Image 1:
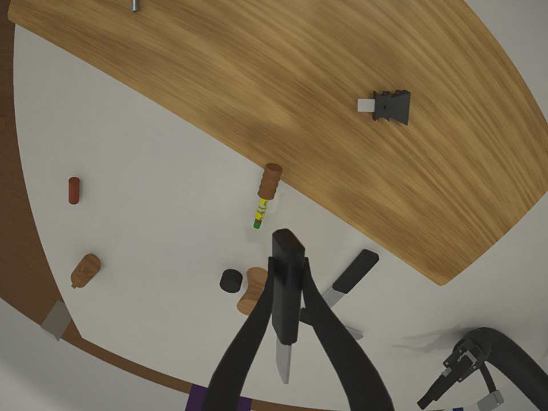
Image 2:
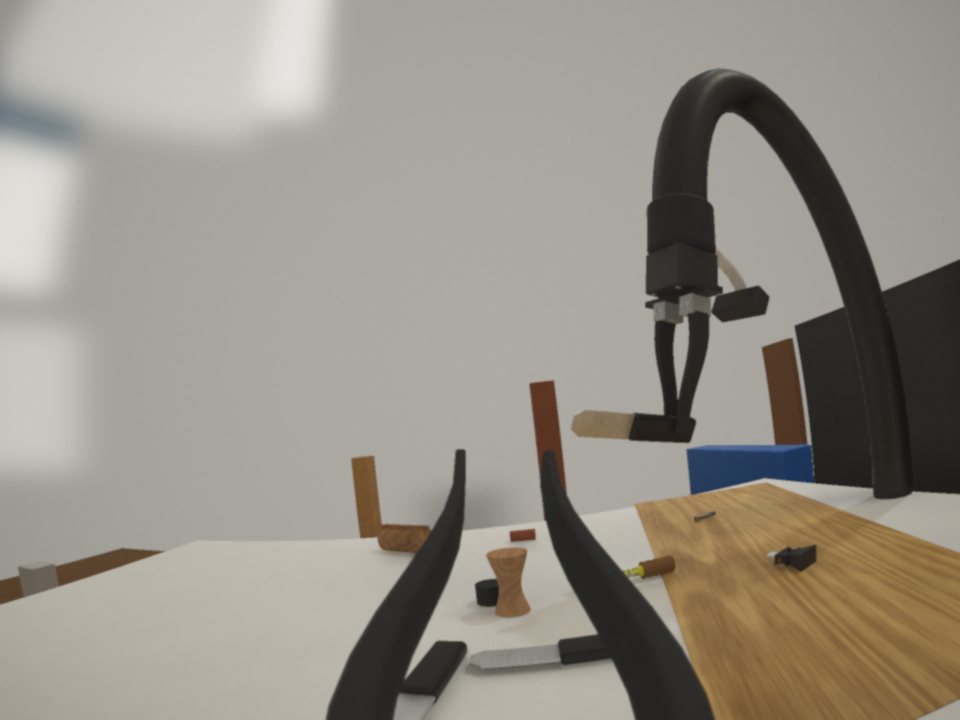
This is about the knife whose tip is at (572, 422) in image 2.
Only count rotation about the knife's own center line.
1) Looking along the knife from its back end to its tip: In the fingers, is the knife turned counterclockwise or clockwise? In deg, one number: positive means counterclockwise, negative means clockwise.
18
